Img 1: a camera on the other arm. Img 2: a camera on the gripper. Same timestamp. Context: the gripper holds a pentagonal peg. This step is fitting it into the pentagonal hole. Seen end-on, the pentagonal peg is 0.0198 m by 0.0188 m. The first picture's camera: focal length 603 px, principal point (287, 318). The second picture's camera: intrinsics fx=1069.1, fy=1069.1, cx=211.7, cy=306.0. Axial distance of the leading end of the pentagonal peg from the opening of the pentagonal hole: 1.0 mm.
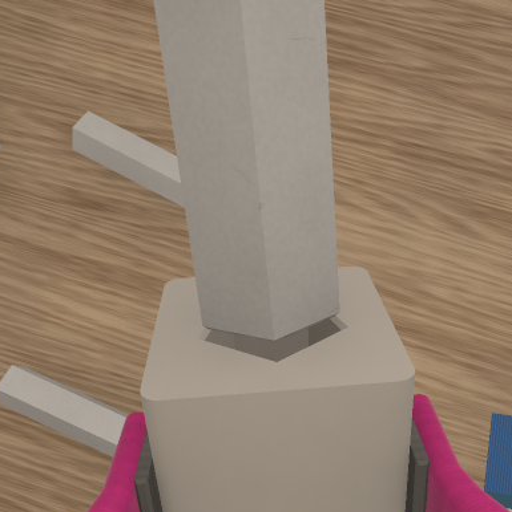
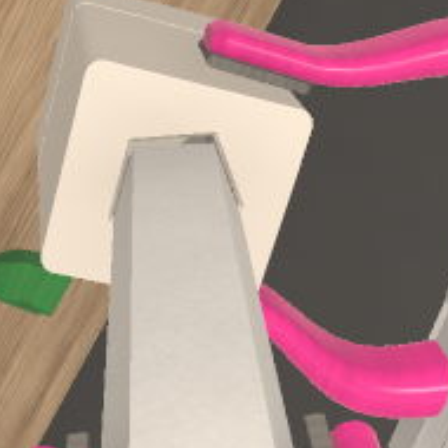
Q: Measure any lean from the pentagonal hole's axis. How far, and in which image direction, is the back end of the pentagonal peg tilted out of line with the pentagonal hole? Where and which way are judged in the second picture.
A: 5° to the left
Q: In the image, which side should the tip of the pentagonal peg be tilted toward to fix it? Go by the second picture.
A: Left
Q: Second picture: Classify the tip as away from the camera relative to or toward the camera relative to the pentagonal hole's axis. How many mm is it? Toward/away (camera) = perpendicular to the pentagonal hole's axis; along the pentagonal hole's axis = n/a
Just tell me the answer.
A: 0 mm
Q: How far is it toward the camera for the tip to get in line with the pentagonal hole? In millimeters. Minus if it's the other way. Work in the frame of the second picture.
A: 0
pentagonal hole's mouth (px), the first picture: (271, 321)
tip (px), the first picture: (270, 315)
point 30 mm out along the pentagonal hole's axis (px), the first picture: (259, 112)
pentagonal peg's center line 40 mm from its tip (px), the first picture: (240, 16)
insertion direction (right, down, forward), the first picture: [0.04, 0.88, 0.48]
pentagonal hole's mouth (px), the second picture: (175, 192)
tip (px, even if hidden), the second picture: (176, 195)
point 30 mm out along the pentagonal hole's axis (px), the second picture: (204, 271)
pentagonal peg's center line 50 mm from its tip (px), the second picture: (189, 352)
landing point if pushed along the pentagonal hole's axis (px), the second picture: (175, 193)
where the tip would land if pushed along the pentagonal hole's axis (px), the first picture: (271, 320)
